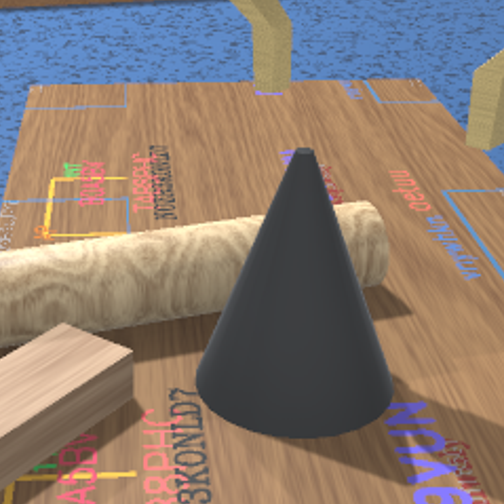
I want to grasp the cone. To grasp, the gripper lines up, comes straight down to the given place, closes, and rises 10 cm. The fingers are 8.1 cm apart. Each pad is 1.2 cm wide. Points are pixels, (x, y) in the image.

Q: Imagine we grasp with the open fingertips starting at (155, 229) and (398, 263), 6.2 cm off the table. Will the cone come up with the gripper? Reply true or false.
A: false
